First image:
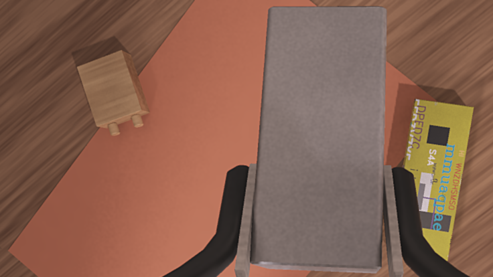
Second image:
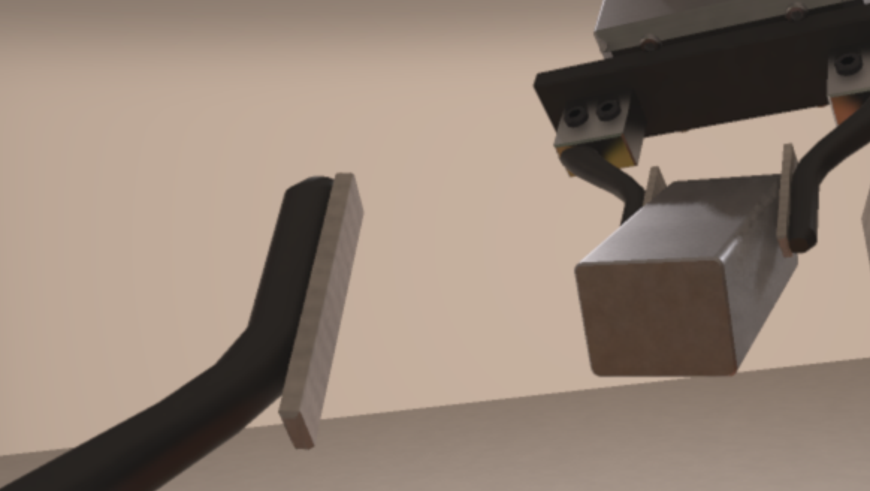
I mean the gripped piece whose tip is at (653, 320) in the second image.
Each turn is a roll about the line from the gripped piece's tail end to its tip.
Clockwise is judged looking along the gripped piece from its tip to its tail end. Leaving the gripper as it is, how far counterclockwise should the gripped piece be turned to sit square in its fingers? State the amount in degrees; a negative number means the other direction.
5
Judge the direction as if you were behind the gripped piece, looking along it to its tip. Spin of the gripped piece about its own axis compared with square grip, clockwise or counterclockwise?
Counterclockwise
